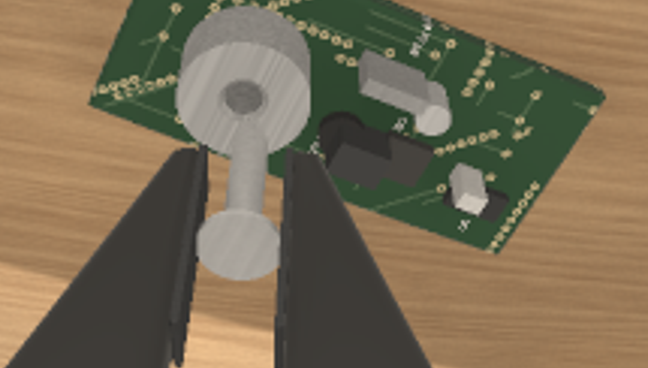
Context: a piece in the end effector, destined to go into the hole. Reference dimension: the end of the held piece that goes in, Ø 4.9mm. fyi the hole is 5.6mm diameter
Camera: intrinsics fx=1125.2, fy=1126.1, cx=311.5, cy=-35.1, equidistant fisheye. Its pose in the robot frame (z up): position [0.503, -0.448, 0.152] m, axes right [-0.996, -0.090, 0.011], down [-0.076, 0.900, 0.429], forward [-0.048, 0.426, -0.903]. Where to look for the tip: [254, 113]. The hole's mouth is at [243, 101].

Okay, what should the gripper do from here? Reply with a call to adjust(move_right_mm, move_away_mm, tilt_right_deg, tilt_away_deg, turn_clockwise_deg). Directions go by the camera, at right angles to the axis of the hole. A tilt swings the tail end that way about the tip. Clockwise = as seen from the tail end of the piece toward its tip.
adjust(-1.6, -1.9, 2, -2, 0)

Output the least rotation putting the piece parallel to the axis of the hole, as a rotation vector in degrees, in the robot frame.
[2, -2, 0]

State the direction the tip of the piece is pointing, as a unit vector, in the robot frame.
[-0.03, -0.03, -1.00]

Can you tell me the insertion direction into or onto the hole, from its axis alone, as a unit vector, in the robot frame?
[0.00, 0.00, -1.00]

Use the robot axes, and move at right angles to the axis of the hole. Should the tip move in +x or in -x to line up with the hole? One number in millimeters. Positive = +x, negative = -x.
+1.7

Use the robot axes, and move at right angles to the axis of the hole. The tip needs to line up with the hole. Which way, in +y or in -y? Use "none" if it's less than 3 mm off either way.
none

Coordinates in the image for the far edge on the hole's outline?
[242, 117]

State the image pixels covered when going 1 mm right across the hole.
7.0

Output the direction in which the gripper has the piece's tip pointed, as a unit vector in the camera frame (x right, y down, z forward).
[0.02, -0.45, 0.89]

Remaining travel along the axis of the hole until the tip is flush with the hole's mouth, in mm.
0.2 mm
